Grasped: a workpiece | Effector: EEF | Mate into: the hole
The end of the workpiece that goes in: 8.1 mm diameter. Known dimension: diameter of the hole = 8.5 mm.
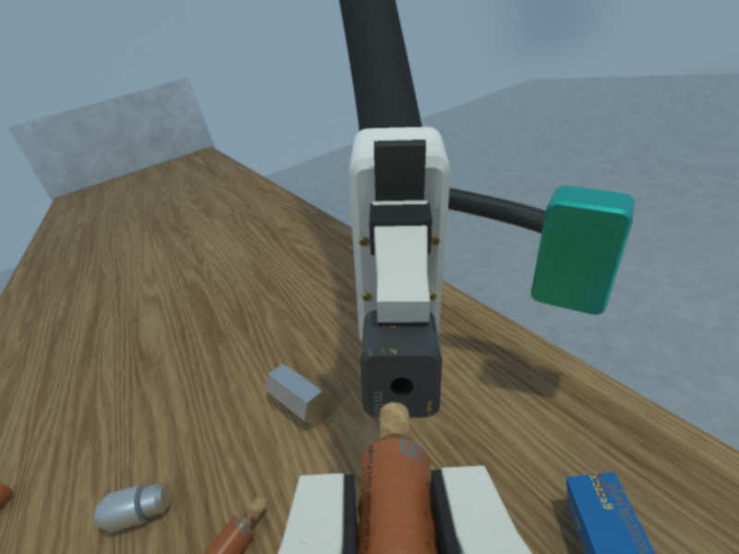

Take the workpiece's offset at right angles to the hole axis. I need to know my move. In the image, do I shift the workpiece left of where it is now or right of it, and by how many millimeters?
Right of it, 2.6 mm
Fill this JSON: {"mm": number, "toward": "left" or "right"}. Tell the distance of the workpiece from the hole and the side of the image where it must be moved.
{"mm": 2.6, "toward": "right"}
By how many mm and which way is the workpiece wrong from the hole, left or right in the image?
2.6 mm left
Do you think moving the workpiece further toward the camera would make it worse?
Yes
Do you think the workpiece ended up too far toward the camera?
Yes
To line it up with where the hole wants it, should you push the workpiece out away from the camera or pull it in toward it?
Push out
